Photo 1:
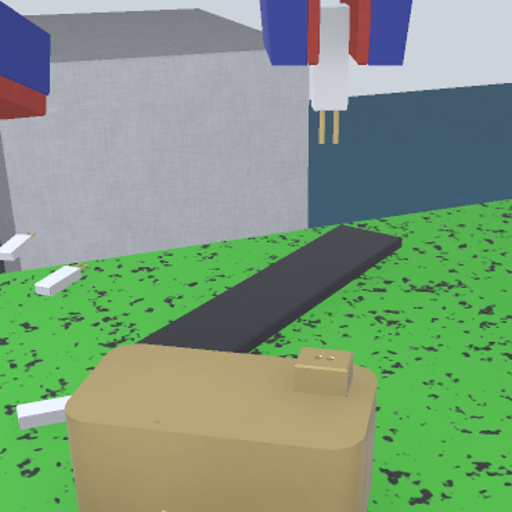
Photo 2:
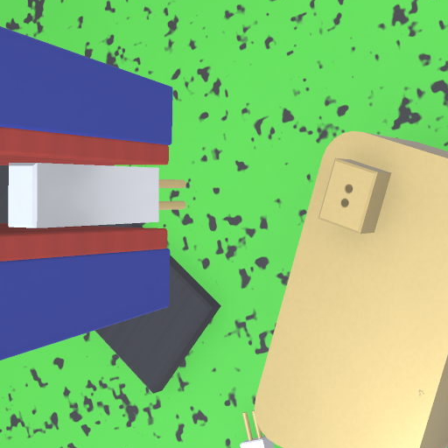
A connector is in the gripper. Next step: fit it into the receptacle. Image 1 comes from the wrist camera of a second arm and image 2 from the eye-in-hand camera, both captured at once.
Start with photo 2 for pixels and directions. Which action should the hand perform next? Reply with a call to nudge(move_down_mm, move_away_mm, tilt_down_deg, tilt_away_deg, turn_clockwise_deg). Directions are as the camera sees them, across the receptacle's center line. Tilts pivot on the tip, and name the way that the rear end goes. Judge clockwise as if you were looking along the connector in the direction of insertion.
nudge(0.0, 0.0, 0, -1, 17)
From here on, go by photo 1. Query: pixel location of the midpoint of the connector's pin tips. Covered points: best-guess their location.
[328, 143]
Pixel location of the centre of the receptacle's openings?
[324, 357]
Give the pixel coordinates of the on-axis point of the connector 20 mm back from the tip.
[330, 27]
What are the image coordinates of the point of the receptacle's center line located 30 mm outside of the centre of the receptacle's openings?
[327, 219]
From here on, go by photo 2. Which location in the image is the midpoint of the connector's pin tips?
[182, 194]
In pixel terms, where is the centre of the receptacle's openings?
[346, 195]
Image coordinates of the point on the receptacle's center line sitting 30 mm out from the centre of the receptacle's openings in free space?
[249, 194]
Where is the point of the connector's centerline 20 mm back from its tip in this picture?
[52, 195]
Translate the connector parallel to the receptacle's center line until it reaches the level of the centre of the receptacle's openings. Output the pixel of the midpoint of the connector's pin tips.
[346, 195]
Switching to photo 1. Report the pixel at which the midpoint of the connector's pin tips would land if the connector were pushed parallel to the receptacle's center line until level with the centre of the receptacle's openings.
[324, 357]
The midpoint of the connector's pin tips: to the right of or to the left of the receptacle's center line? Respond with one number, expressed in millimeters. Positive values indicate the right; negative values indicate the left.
0
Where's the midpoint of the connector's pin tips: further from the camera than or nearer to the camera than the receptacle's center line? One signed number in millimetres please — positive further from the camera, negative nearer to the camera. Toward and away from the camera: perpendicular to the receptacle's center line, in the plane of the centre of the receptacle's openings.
0
